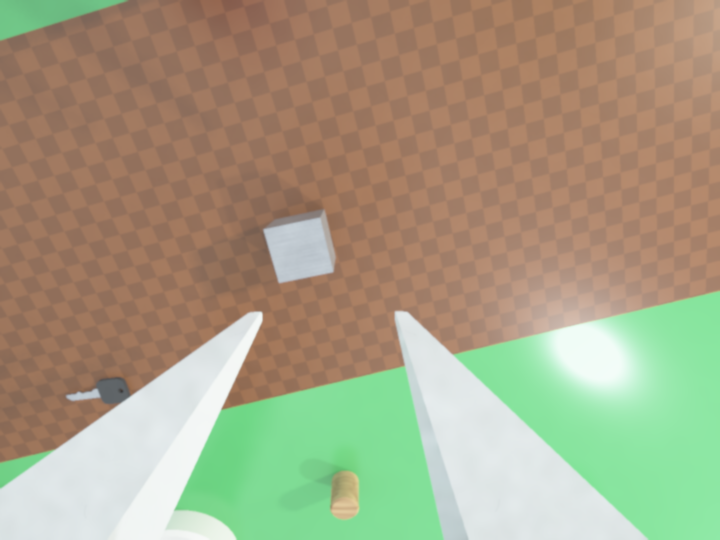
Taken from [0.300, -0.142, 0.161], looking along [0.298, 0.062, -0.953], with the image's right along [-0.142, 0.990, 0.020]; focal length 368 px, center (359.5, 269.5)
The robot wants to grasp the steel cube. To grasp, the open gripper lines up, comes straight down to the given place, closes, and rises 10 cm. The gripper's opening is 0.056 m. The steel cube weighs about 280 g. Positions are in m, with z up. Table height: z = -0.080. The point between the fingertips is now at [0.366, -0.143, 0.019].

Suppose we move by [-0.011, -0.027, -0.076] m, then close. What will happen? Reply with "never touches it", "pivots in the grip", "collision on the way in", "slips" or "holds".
holds
